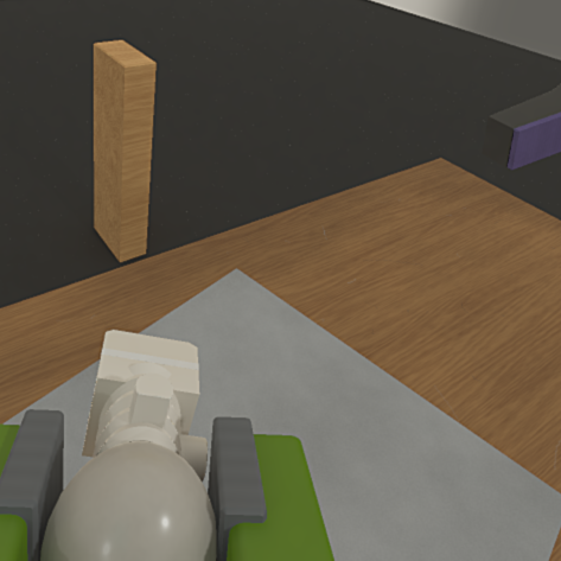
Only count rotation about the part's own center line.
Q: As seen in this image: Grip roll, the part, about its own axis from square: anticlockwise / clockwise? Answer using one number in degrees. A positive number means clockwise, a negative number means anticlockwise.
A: 9
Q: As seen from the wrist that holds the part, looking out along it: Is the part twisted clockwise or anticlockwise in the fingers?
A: Clockwise
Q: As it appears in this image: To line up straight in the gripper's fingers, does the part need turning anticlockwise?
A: Yes
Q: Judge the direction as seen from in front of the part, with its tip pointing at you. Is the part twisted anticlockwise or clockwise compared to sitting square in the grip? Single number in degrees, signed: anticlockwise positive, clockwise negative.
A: 9
